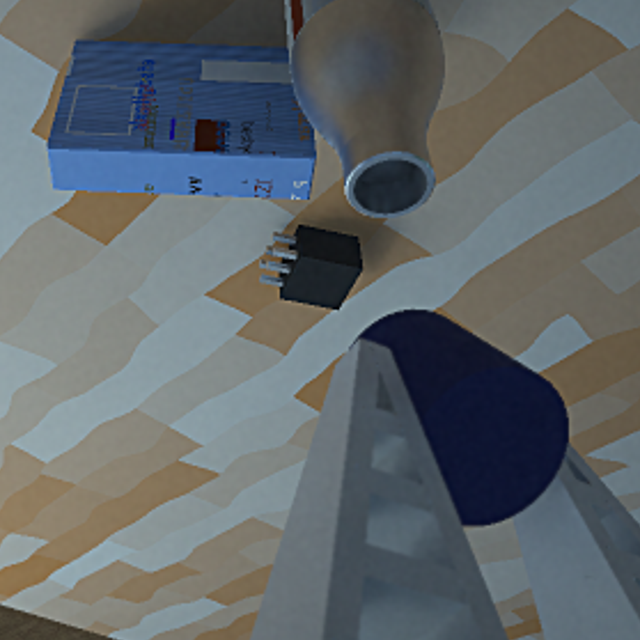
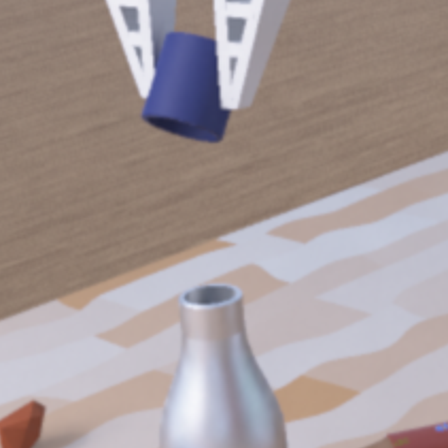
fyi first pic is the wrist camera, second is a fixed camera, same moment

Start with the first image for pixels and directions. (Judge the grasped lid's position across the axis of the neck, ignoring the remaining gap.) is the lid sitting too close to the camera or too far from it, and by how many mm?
too close to the camera, 2.8 mm
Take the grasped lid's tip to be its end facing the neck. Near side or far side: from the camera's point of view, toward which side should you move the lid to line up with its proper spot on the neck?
Far side
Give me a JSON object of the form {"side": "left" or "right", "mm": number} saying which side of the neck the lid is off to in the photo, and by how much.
{"side": "left", "mm": 3.4}
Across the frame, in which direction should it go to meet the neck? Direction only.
right
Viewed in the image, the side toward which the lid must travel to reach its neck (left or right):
Right
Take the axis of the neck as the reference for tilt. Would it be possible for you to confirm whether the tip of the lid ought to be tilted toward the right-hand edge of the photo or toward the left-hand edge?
It ought to be tilted toward the right-hand edge.
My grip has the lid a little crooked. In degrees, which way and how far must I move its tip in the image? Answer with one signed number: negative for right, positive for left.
-23.2°
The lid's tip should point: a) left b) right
b
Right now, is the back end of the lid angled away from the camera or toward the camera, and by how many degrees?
Toward the camera, 26.4 degrees
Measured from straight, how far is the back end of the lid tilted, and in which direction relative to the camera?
26.4°, toward the camera
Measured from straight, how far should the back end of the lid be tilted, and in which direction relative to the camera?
26.4°, away from the camera
